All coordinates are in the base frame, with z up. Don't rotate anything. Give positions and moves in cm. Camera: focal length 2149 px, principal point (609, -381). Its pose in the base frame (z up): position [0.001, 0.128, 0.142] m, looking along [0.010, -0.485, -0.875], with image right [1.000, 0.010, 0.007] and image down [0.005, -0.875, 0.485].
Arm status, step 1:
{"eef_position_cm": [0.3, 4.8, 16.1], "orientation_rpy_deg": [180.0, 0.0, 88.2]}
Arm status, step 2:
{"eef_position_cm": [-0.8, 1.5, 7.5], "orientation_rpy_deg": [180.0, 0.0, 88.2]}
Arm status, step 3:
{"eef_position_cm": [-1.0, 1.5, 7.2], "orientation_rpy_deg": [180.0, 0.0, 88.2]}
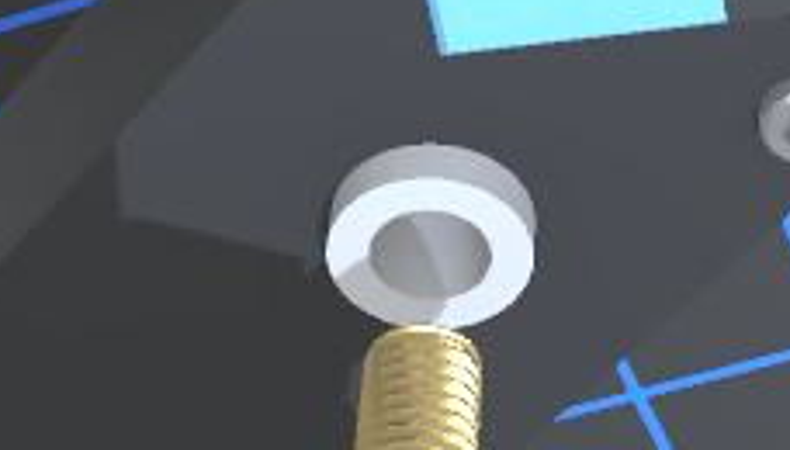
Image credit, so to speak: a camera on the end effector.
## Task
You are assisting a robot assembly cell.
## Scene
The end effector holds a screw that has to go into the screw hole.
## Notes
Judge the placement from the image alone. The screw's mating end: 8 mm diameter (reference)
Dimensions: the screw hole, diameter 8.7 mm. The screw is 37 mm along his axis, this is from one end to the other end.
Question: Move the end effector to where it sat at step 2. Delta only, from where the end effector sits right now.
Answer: [0.2, 0.0, 0.3]
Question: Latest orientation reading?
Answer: [180.0, 0.0, 88.2]
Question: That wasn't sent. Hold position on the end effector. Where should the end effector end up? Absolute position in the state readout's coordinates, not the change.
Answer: [-1.0, 1.5, 7.2]
